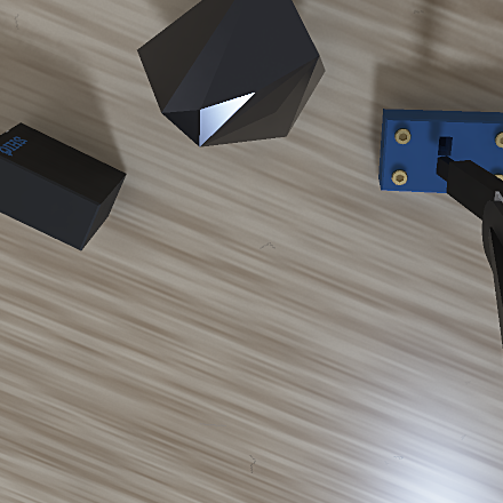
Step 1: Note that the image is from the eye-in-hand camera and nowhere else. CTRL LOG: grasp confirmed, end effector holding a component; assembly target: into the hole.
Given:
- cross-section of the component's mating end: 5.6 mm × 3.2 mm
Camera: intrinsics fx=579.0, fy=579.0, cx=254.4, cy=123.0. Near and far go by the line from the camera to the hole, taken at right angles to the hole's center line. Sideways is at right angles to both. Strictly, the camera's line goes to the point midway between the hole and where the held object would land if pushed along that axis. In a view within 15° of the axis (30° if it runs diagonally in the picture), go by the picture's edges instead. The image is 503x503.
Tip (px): (441,164)
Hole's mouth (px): (445,146)
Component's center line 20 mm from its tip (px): (480,191)
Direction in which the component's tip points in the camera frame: [-0.25, -0.31, 0.92]
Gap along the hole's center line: 5.2 mm
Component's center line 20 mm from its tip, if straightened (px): (454,191)
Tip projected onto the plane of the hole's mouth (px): (438,158)
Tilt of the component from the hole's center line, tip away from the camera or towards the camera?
Towards
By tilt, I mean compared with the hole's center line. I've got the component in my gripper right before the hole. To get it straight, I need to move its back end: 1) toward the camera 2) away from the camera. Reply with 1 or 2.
1
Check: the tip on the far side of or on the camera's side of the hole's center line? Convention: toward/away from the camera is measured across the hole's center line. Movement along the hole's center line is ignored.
Far side
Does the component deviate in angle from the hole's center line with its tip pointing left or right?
Left
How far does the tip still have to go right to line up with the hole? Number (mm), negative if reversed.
3.6
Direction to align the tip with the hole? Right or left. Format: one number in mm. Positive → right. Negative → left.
3.6
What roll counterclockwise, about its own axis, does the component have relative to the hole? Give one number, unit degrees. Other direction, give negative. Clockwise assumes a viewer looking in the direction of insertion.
0
